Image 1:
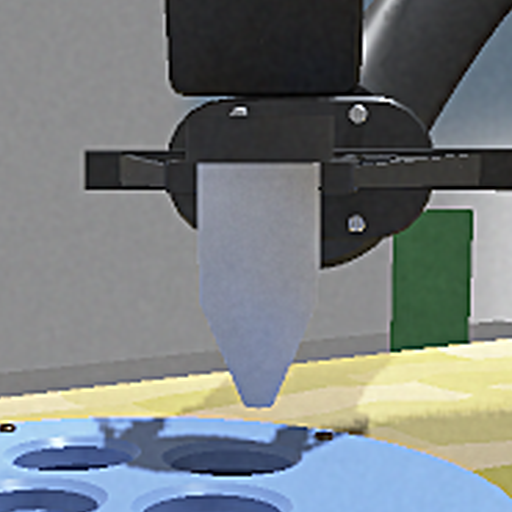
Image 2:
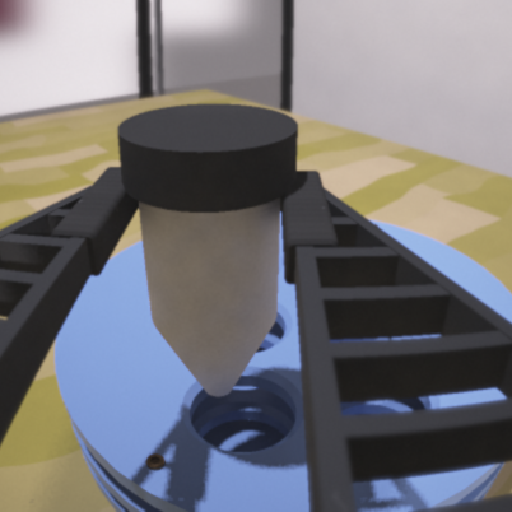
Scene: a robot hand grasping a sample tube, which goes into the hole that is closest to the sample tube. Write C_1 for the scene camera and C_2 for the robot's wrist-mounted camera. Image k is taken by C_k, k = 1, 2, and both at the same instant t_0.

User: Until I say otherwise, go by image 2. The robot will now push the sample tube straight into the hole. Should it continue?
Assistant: No. Move the sample tube 5.9 mm to the right and 3.4 mm further from the camera. Then push it straight in.
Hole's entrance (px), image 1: (231, 457)
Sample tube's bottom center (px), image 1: (258, 404)
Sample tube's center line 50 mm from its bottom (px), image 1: (258, 183)
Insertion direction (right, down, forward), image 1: [0.01, 0.98, 0.18]
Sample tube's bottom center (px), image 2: (218, 386)
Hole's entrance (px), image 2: (243, 406)
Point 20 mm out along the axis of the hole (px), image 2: (242, 351)
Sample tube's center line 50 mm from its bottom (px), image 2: (209, 197)
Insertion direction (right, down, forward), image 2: [-0.01, 0.95, 0.30]
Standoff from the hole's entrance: 11.5 mm
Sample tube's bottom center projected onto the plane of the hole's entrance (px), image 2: (220, 416)
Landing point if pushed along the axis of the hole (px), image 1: (258, 453)
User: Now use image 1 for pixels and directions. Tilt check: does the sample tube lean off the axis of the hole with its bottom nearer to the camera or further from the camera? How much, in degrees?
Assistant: 0 degrees
